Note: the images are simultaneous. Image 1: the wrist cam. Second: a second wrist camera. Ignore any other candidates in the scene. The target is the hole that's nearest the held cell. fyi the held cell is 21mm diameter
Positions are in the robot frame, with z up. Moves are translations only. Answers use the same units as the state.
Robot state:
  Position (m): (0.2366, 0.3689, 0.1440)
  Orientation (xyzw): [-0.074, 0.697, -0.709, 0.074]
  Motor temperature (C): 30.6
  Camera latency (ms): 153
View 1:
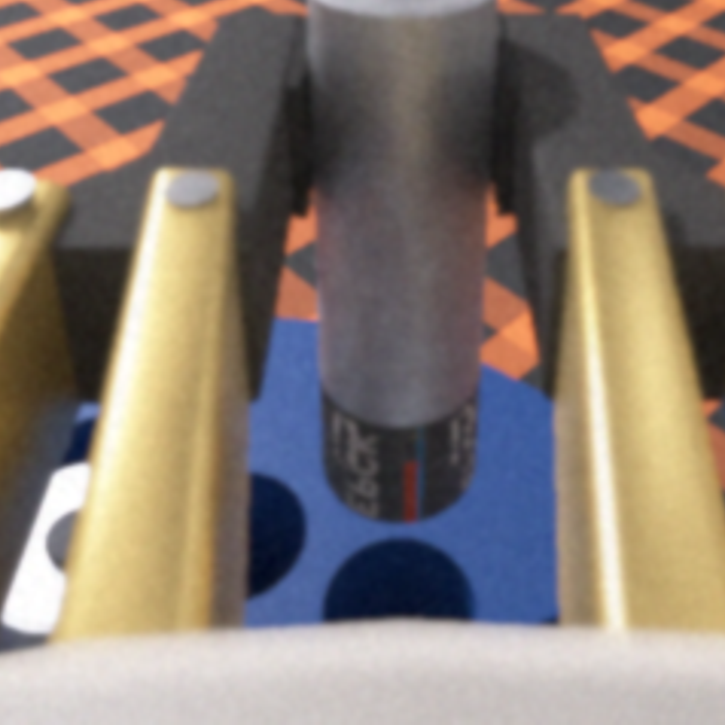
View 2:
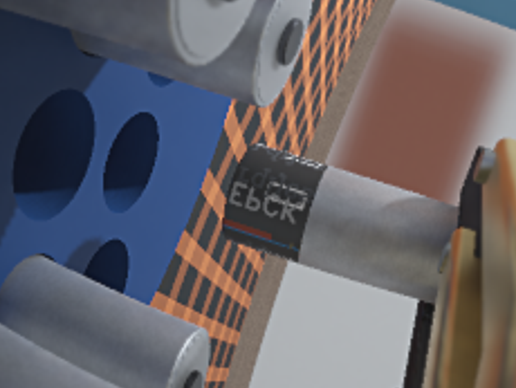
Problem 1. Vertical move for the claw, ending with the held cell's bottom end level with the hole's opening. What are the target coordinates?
(0.2366, 0.3689, 0.1192)
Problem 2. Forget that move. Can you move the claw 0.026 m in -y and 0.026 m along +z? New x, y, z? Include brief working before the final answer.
Now at (0.2366, 0.3689, 0.1440)
Move by (0.0000, -0.0260, 0.0260)
x: 0.2366 + 0.0000 = 0.2366
y: 0.3689 - 0.0260 = 0.3429
z: 0.1440 + 0.0260 = 0.1700
Final answer: (0.2366, 0.3429, 0.1700)
